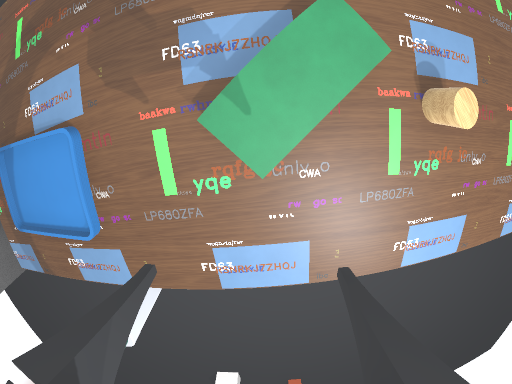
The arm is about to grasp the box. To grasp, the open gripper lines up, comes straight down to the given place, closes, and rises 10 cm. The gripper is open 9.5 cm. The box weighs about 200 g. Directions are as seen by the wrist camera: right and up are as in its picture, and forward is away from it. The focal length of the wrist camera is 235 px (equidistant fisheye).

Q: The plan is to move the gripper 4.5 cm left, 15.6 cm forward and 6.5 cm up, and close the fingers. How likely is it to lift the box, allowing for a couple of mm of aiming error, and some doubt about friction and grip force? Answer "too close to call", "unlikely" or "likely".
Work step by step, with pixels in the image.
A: Open fingertips: [173, 171] and [252, 169]
Their height above the table: 1.9 cm
Way in: a finger hits the box at [256, 173].
Answer: unlikely

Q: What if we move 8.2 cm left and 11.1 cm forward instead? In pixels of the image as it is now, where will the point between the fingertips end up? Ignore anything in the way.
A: [168, 232]

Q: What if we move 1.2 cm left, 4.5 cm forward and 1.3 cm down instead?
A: [230, 268]

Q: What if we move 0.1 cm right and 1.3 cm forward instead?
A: [247, 265]

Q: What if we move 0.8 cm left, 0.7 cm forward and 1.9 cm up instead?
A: [228, 234]

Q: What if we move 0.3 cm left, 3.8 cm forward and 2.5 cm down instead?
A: [242, 289]

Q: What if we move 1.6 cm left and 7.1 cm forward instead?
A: [228, 243]

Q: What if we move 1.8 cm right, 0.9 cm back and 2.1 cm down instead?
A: [280, 317]
